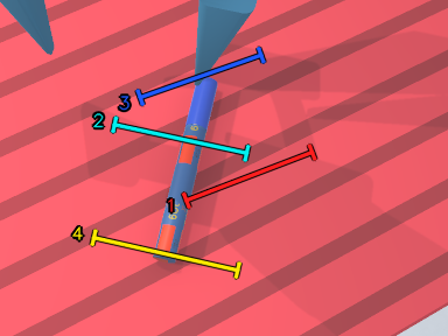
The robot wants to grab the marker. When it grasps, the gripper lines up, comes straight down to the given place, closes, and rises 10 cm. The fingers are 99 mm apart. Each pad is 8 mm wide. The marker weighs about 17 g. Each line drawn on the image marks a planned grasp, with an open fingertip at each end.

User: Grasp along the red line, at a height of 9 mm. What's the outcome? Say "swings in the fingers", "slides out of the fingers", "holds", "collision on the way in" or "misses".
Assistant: collision on the way in
